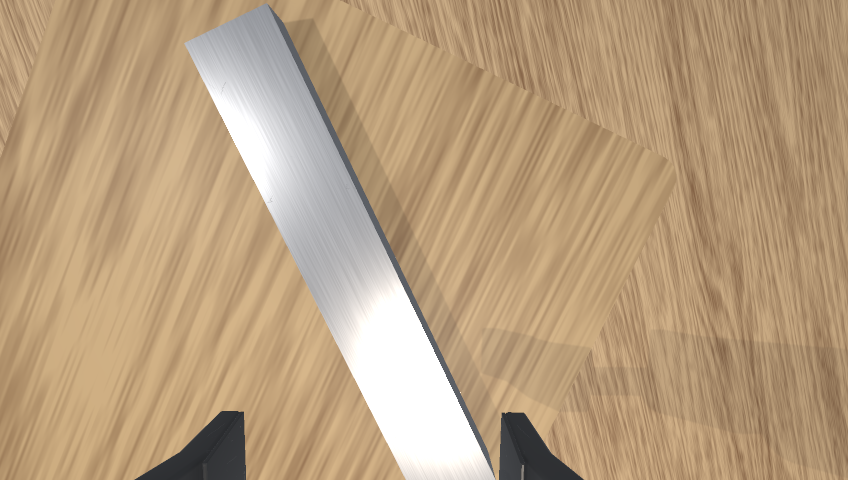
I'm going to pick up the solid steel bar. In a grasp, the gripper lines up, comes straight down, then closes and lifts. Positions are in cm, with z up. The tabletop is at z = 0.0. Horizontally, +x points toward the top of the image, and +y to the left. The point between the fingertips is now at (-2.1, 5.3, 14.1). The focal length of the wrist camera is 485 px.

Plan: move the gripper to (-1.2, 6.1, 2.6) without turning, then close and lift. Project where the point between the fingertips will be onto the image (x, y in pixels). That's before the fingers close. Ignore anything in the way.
(373, 308)

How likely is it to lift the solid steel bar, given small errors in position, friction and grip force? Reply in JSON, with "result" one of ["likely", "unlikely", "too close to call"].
{"result": "unlikely"}

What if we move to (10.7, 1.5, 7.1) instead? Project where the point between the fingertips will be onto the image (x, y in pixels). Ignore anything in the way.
(480, 41)

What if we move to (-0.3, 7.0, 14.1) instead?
(309, 390)
